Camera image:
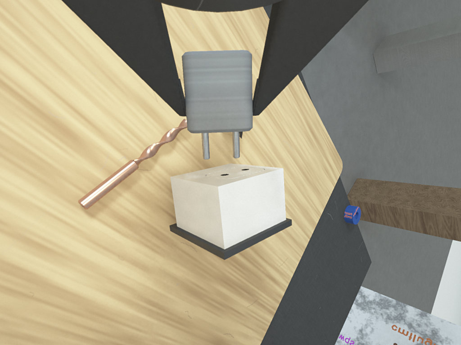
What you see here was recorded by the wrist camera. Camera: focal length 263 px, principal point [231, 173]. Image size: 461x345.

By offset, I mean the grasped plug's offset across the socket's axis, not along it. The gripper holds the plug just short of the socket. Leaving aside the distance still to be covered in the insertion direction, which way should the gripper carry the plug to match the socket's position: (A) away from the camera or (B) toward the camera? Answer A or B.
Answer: A
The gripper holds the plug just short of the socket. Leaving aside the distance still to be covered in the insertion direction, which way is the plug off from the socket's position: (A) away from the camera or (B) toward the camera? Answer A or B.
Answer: B
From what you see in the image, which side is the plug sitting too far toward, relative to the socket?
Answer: The left
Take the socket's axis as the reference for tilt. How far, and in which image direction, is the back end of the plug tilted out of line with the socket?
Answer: 3° to the right
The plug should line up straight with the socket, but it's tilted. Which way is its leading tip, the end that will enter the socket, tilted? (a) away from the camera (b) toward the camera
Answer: a
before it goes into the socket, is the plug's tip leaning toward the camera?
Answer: no
